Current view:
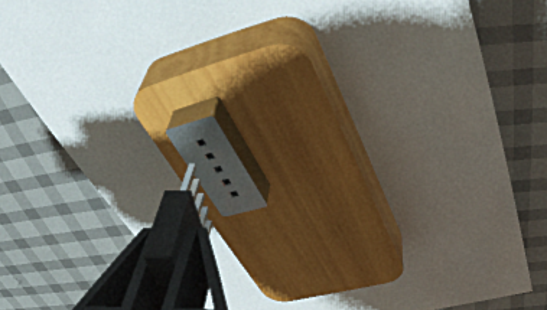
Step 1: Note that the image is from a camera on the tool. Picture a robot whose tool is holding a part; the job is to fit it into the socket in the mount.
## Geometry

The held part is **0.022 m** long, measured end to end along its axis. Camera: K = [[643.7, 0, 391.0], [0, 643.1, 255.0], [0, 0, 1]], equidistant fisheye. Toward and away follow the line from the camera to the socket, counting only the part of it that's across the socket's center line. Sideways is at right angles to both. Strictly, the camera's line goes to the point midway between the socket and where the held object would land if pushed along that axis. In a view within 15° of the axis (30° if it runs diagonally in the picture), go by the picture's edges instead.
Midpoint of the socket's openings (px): (218, 169)
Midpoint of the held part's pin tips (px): (201, 195)
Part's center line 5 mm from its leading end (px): (195, 215)
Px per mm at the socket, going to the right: 5.2
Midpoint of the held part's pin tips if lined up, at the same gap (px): (208, 207)
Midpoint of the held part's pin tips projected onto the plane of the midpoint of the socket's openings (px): (211, 157)

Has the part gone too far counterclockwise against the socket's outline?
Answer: No

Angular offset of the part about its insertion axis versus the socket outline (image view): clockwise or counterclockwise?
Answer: clockwise

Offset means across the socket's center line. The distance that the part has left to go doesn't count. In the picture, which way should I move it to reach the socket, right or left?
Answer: right

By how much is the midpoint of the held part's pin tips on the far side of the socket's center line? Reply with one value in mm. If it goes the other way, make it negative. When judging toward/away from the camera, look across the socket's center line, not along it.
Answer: -3

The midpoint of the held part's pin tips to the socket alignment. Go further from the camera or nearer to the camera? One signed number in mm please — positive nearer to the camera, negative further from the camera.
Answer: -3
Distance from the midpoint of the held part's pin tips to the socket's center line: 3 mm
